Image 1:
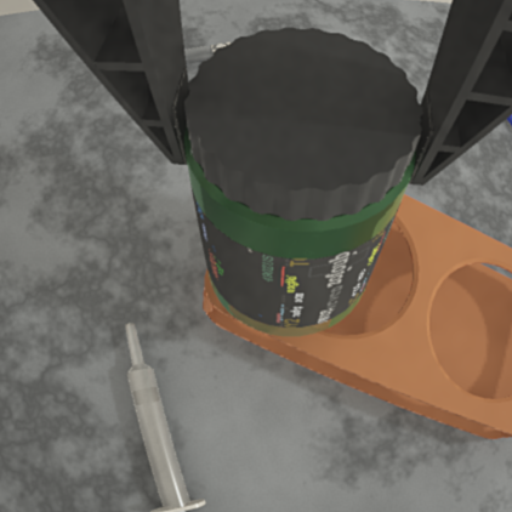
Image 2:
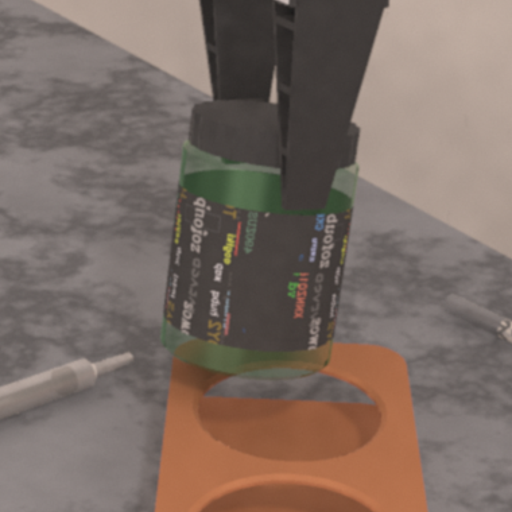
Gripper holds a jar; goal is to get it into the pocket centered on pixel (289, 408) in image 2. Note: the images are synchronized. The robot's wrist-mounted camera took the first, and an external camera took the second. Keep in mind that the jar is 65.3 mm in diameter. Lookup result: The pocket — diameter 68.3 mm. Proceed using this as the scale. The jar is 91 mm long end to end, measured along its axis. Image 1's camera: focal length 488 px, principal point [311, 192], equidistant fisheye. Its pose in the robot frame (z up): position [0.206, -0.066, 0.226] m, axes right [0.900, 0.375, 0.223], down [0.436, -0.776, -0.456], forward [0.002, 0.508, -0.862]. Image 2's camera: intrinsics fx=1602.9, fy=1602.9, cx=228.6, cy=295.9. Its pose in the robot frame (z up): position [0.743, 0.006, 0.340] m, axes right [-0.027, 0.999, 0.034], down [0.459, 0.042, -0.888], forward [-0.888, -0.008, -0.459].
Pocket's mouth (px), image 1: [344, 259]
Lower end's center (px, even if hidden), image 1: [288, 262]
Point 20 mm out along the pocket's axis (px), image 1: [358, 242]
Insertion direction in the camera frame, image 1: [-0.22, 0.46, 0.86]
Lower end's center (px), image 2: [245, 351]
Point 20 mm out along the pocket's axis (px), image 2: [292, 361]
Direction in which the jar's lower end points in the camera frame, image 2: [-0.12, 0.95, 0.29]
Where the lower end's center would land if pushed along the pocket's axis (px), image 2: [243, 376]
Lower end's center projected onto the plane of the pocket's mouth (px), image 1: [283, 271]
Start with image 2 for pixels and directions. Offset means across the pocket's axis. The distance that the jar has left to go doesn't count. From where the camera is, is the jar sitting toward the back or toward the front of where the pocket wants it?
back
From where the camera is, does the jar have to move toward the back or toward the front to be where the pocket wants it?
front
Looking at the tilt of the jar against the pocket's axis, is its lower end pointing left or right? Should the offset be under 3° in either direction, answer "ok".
Left
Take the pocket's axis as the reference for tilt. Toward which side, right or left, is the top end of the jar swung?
right
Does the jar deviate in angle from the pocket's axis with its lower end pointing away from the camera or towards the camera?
Towards
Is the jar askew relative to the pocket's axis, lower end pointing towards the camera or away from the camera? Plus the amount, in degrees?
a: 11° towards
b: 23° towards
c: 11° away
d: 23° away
a
